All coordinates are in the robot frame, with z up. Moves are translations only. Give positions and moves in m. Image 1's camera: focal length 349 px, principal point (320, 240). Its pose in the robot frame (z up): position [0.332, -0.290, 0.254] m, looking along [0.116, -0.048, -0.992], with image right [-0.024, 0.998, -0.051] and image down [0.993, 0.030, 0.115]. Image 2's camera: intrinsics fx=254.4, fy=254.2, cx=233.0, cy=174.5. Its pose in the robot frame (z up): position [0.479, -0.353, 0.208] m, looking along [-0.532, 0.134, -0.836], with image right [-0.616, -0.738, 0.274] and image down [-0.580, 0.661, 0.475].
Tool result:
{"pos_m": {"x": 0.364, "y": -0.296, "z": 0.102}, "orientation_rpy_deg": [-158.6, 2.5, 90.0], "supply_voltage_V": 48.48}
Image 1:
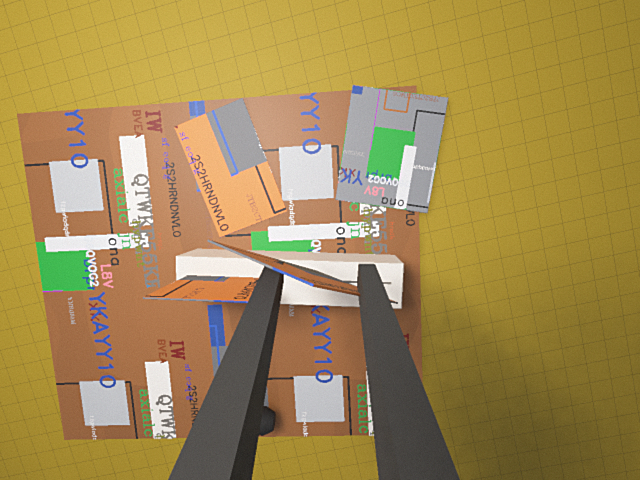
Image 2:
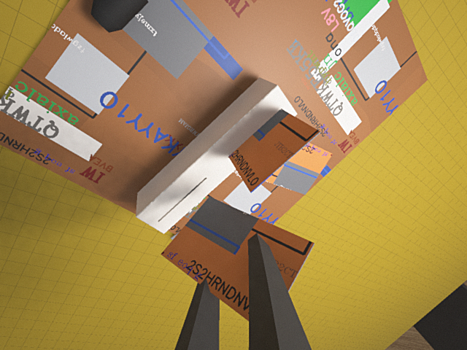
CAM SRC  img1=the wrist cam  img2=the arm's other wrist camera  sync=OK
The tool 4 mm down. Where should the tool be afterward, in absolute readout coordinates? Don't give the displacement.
{"x": 0.364, "y": -0.296, "z": 0.098}
